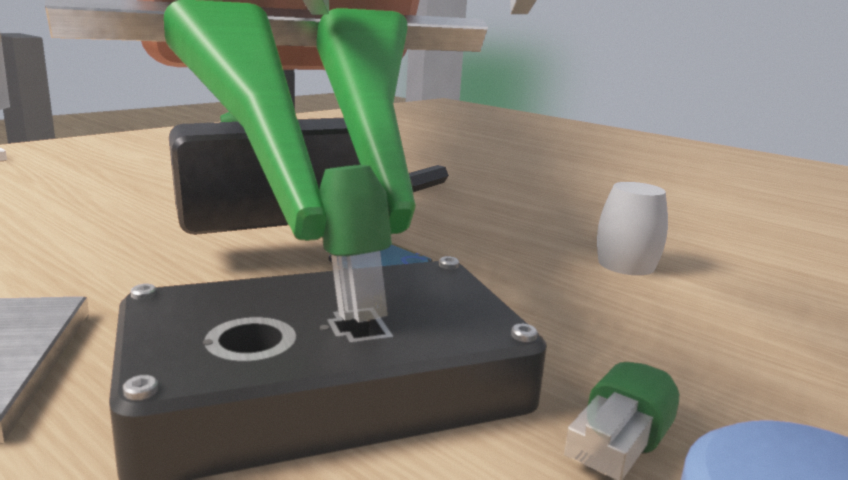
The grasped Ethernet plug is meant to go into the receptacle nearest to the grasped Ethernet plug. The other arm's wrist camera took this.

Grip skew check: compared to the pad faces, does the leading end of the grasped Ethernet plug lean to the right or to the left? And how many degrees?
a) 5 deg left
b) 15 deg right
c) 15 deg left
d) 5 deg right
d
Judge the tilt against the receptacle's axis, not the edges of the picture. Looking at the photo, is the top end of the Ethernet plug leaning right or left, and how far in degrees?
Left, 9°
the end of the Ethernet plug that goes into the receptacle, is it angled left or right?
right
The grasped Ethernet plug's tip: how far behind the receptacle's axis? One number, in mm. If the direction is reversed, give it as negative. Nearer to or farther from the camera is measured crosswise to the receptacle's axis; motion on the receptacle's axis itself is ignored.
0.3
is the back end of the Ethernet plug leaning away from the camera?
yes
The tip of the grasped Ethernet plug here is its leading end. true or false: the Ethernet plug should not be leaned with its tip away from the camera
false
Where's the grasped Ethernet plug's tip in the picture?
[365, 313]
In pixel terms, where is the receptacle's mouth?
[362, 324]
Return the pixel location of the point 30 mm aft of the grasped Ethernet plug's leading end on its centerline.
[349, 181]
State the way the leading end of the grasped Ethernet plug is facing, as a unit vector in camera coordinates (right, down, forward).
[0.11, 0.98, 0.16]
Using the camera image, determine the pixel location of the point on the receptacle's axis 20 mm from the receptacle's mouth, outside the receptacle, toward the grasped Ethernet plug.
[364, 240]
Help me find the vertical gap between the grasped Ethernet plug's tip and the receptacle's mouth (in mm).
2.5 mm
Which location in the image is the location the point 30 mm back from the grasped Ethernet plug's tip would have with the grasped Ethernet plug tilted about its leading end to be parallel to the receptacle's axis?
[370, 184]
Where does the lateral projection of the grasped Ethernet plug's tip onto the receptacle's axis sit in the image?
[362, 314]
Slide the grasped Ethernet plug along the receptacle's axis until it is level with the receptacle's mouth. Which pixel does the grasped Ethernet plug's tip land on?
[365, 323]
